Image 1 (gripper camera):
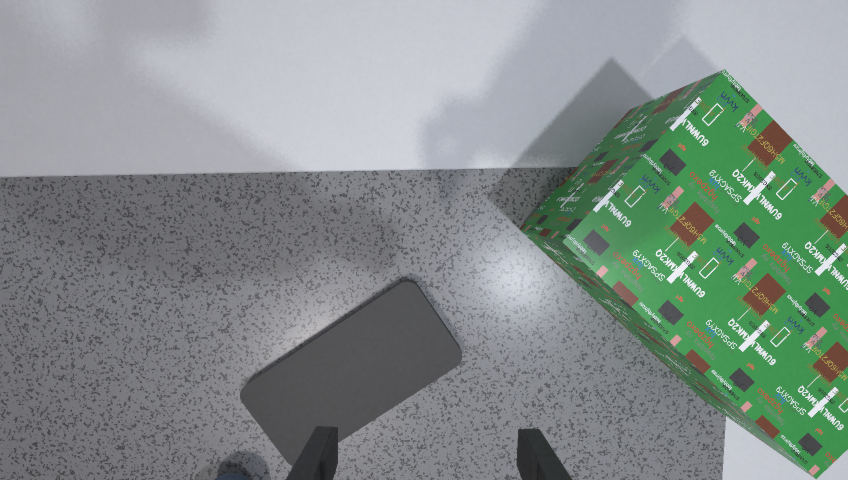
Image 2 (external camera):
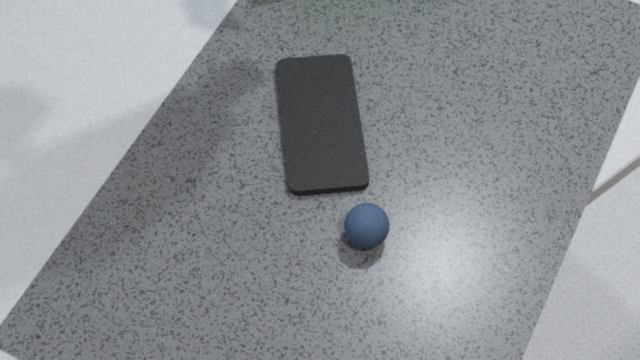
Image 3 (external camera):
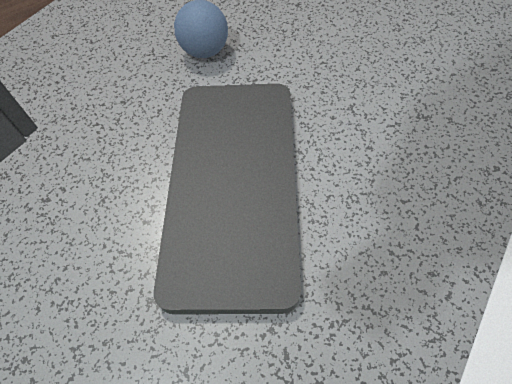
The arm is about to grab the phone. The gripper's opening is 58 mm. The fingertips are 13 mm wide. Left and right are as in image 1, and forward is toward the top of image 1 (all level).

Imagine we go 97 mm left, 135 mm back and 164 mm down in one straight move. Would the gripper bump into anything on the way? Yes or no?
Yes
